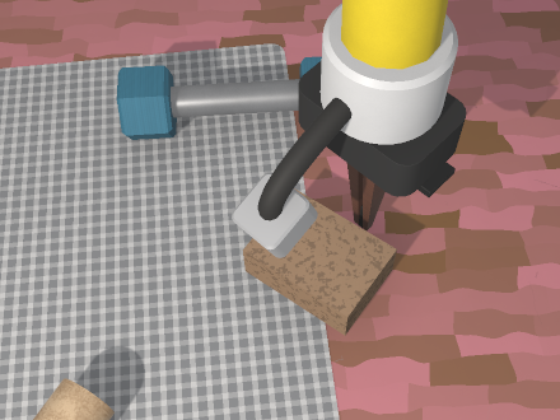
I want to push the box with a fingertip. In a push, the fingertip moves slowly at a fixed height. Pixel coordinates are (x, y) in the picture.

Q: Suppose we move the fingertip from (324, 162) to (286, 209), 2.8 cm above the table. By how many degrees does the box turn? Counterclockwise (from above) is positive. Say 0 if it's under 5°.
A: 16
